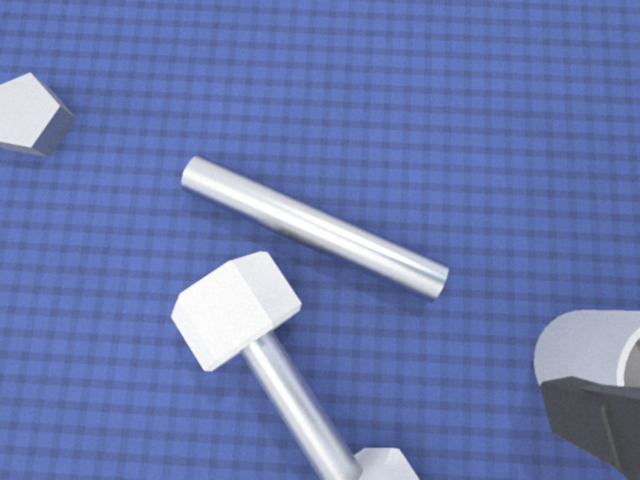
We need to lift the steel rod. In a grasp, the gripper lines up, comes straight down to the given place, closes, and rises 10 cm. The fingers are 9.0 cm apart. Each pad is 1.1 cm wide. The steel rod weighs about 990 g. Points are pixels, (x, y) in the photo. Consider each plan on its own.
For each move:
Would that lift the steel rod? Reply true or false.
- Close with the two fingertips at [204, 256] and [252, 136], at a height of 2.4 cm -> false
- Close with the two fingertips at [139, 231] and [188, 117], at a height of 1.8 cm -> false
